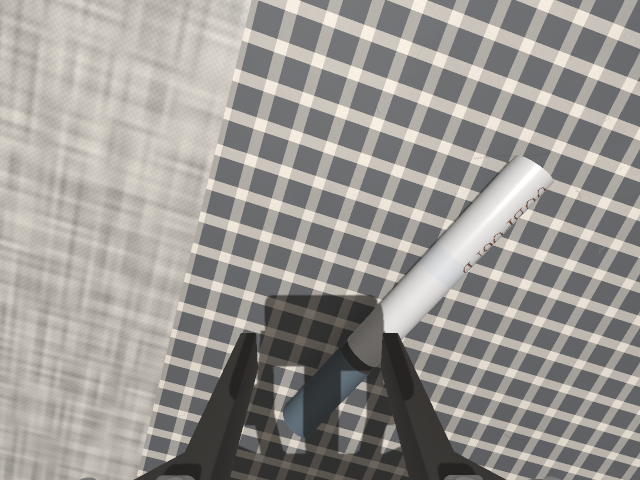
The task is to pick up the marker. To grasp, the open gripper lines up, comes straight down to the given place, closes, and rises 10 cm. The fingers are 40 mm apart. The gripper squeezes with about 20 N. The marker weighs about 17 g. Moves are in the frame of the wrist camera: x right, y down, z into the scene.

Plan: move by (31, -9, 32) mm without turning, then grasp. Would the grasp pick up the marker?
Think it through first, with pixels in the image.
Open fingertips: (347, 306) and (445, 306)
Their height above the table: 6 mm
Way in: clear.
The fingers overlap it by 10 mm from their tips.
Width at the pads: 29 mm
Once gripped, the pads press on it head-on.
Weight: about 17 g
Center of mass: (402, 308), 0 mm horizontally from the middle of where it's gripped
The pads can hold that.
Answer: Yes.

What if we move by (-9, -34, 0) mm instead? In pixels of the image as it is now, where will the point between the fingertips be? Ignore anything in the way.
(291, 247)

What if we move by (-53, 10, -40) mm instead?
(71, 452)

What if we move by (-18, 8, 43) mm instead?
(277, 340)
